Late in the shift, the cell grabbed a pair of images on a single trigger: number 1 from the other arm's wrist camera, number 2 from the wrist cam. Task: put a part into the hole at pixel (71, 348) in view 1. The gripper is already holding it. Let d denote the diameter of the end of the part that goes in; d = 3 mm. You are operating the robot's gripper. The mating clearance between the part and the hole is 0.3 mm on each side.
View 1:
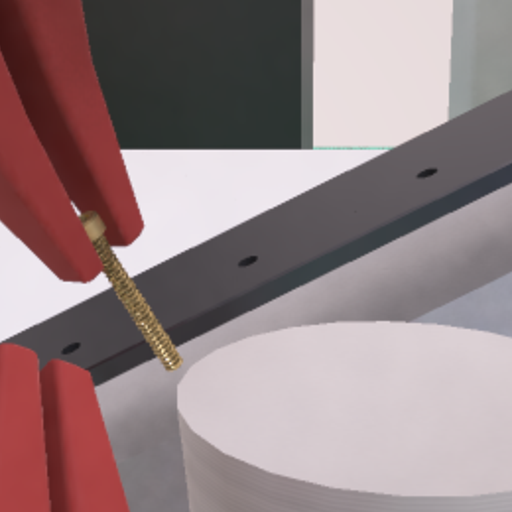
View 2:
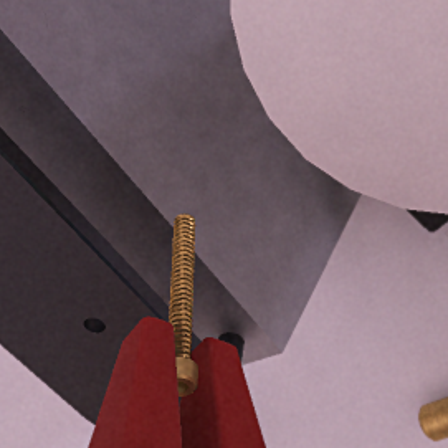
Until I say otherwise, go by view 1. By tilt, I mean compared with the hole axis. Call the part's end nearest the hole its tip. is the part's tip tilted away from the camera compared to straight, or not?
yes

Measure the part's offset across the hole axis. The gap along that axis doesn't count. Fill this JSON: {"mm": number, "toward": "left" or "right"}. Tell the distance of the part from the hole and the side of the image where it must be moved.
{"mm": 13.3, "toward": "left"}

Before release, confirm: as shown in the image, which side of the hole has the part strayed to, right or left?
Right

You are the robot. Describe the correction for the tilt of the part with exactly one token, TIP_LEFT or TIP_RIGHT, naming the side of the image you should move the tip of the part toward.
TIP_LEFT

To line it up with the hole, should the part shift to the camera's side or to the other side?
the other side

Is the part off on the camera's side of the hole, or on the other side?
the camera's side
